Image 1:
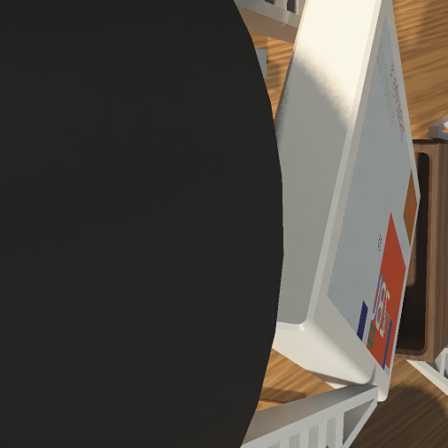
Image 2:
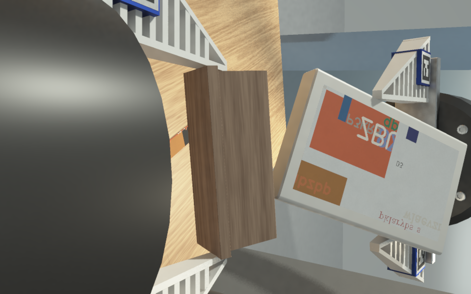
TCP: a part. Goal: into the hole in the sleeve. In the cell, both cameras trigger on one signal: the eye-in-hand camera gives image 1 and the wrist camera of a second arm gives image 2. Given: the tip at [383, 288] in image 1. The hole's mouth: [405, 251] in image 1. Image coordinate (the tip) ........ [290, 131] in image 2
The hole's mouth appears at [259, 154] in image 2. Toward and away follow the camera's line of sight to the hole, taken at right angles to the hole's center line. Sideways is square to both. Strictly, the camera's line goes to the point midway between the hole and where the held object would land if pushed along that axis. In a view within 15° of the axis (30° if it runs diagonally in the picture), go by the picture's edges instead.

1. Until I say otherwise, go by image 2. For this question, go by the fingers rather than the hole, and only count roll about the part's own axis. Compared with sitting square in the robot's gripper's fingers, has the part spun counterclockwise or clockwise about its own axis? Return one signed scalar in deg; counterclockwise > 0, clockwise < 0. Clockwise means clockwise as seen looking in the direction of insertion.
-5
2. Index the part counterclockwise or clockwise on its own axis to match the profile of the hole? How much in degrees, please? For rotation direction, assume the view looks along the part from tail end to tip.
Counterclockwise, 3 degrees
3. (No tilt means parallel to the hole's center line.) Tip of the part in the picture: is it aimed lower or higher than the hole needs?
higher
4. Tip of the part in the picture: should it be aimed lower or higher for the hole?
lower
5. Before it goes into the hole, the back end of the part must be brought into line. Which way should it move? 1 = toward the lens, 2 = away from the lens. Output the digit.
2
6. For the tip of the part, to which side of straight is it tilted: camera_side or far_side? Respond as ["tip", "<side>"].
["tip", "far_side"]
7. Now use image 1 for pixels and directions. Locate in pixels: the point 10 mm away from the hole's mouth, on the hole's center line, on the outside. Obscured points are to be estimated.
[395, 257]
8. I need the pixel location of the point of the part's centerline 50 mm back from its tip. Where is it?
[355, 220]
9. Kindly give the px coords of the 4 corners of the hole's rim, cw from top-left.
[388, 151], [428, 152], [423, 352], [383, 348]
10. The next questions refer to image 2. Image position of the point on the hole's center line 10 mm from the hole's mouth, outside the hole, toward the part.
[281, 151]
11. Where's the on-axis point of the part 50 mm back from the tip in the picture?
[384, 171]
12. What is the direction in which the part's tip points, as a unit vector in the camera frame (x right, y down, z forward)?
[-0.88, -0.34, -0.33]
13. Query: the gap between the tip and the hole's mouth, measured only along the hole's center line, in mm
16.1 mm
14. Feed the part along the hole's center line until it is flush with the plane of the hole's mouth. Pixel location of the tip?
[257, 135]
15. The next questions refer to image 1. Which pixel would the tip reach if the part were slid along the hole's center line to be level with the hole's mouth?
[401, 277]
